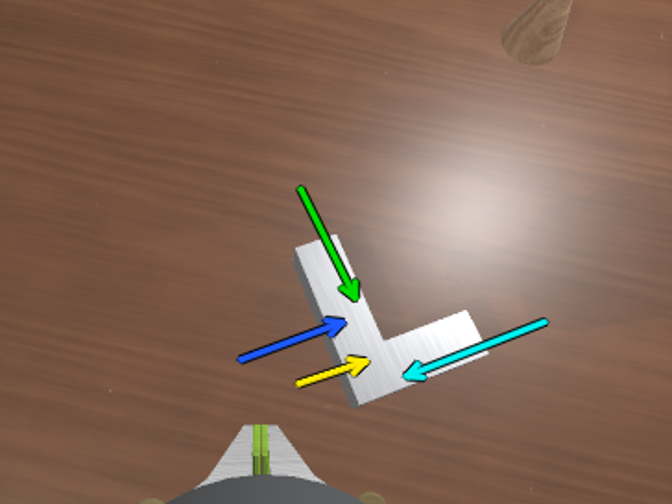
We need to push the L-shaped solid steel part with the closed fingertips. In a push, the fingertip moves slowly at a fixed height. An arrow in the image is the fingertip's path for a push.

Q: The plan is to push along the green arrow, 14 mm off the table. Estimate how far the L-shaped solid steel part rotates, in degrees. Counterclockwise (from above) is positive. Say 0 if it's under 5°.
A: 0
